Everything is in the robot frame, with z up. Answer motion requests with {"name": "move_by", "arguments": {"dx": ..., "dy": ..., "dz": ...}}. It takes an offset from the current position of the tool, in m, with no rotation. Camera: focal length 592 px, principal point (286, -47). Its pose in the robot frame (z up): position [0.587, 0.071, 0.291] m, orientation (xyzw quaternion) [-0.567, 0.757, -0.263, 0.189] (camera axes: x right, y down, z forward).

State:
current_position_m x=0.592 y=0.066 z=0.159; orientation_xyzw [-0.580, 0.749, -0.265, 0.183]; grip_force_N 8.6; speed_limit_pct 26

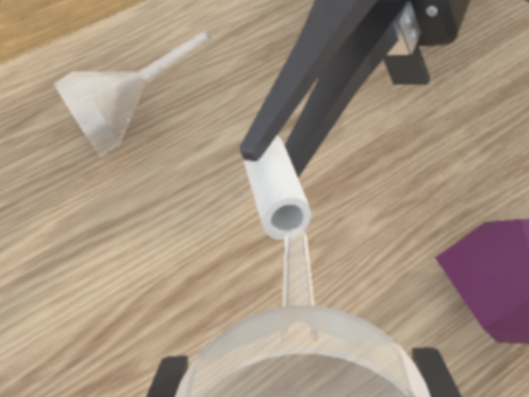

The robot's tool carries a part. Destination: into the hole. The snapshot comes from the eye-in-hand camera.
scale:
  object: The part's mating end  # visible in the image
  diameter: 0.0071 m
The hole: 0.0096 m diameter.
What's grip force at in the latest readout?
8.6 N
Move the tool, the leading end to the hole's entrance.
{"name": "move_by", "arguments": {"dx": 0.007, "dy": 0.000, "dz": -0.007}}
